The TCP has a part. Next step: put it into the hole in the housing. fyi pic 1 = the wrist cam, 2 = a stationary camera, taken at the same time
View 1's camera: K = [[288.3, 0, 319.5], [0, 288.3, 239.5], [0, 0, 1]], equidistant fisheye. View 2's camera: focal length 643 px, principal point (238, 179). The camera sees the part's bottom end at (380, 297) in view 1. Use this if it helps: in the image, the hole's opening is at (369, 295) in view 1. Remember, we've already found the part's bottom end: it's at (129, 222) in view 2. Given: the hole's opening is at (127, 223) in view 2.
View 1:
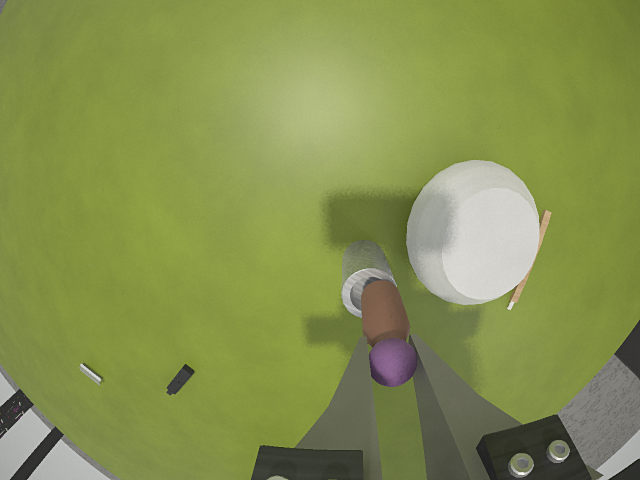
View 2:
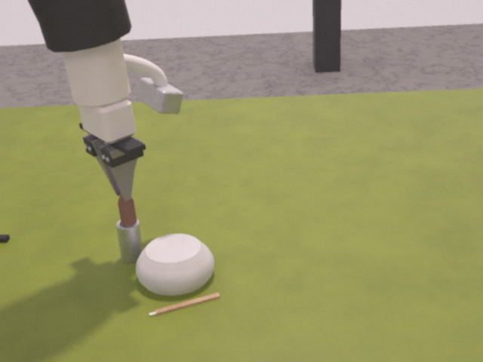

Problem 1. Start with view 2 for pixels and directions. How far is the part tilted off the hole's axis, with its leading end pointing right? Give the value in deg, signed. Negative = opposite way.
1
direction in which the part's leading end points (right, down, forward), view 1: [0.10, -0.29, 0.95]
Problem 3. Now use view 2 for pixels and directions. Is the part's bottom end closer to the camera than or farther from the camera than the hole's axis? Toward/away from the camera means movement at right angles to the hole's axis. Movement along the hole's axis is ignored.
closer
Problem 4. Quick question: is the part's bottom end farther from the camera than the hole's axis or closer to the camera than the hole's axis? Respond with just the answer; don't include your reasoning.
closer
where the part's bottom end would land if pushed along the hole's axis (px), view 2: (129, 224)
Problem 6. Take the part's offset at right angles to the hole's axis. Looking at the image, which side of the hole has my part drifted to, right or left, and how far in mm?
Right, 1.8 mm
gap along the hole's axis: 2.8 mm
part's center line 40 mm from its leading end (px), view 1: (391, 360)
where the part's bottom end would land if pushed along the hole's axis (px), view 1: (379, 294)
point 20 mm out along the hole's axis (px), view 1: (373, 319)
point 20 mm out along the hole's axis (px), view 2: (125, 206)
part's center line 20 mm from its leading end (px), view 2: (126, 205)
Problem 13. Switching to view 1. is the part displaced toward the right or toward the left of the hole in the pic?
toward the right
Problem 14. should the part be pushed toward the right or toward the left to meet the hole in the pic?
toward the left
